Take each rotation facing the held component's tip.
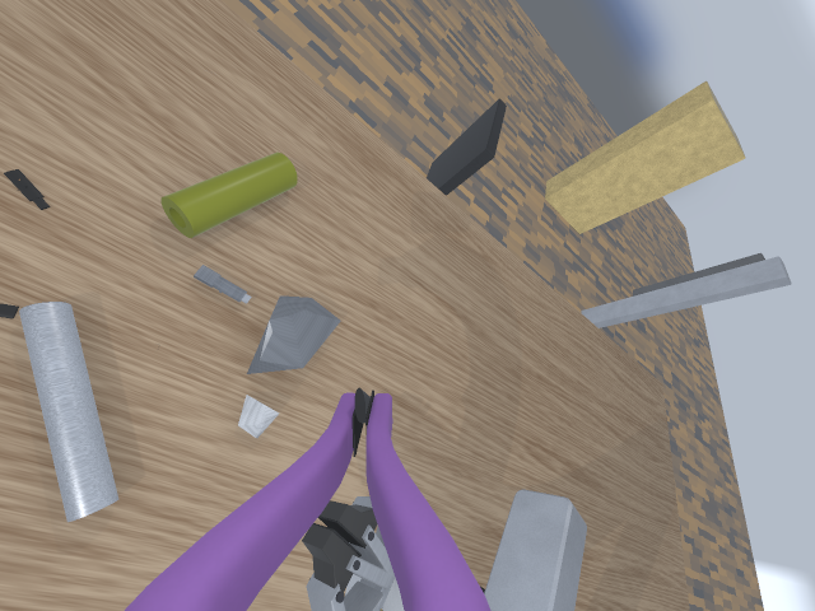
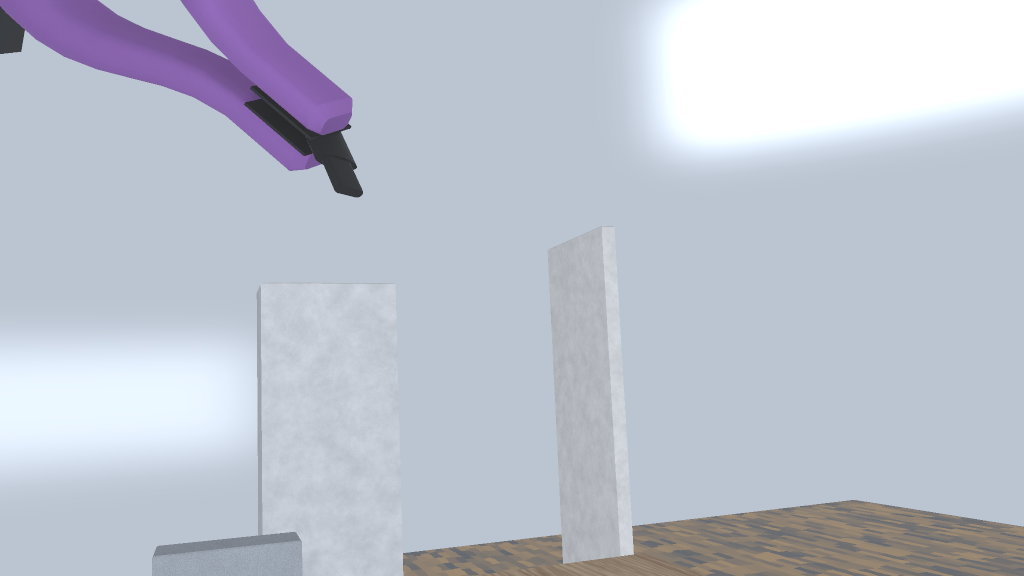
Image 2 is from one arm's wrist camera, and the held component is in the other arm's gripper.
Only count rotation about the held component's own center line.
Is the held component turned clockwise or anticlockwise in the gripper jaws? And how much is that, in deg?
Clockwise, 7°
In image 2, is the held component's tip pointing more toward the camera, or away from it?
Toward
